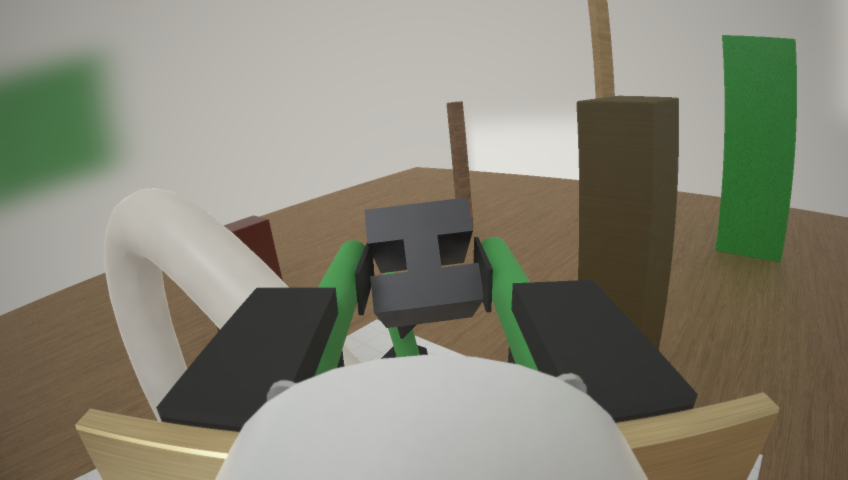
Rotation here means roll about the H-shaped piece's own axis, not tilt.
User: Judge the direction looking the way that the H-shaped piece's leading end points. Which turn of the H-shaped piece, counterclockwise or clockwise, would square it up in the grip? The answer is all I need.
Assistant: clockwise
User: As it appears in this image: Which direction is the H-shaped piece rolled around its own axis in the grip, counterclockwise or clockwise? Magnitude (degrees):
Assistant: counterclockwise, 5.8°
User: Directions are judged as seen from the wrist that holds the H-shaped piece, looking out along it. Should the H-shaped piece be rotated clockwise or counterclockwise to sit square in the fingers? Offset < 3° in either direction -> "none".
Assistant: clockwise
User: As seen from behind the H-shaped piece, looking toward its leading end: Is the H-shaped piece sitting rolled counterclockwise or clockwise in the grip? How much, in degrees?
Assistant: counterclockwise, 5.8°
